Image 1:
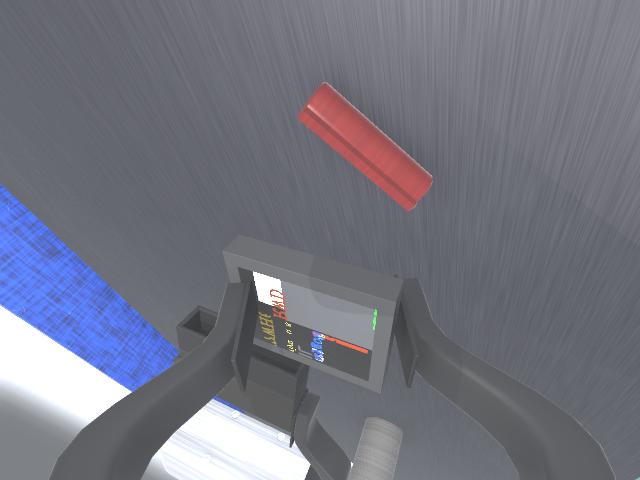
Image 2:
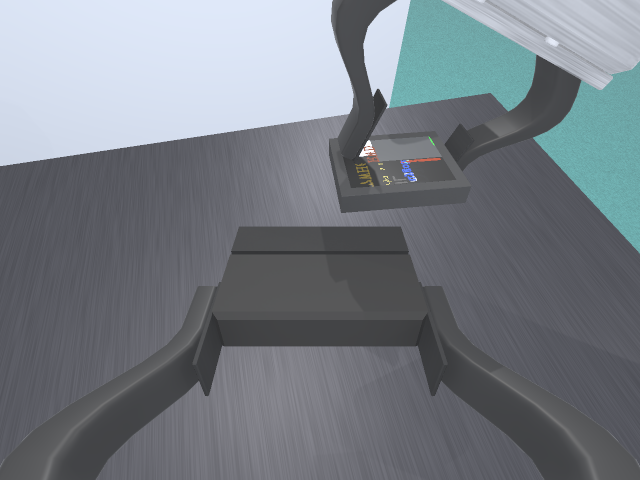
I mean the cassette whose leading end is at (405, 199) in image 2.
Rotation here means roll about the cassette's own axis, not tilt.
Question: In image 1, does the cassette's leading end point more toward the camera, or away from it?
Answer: Away
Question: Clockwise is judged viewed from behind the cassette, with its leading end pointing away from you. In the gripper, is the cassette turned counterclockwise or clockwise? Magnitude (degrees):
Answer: 24.6° clockwise
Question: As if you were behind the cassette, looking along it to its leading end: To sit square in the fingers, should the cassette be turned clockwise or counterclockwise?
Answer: Counterclockwise
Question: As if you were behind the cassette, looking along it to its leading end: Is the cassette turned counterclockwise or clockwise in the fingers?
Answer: Clockwise
